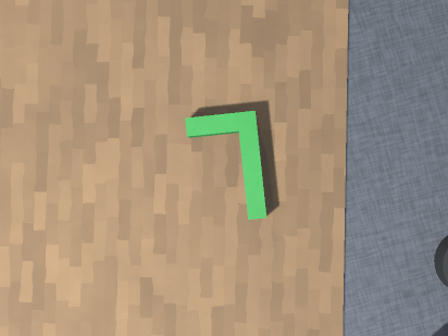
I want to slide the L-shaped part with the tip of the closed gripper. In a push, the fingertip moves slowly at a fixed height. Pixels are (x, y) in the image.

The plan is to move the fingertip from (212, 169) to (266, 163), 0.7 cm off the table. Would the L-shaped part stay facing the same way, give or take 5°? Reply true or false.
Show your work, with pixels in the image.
In the image, it goes mostly right.
The center of mass is at (239, 152).
The push's line passes below the center of mass.
Pushing right, below the center of mass, turns it counterclockwise.
Answer: false
